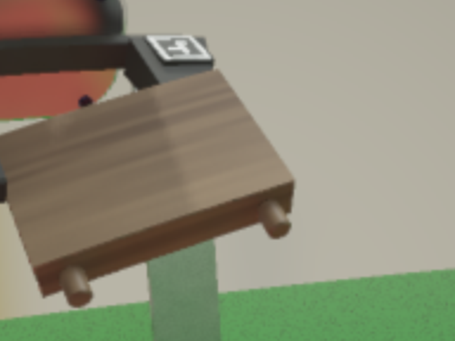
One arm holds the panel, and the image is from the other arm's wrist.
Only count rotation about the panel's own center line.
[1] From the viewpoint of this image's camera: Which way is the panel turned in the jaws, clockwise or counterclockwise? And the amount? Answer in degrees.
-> Counterclockwise, 16°
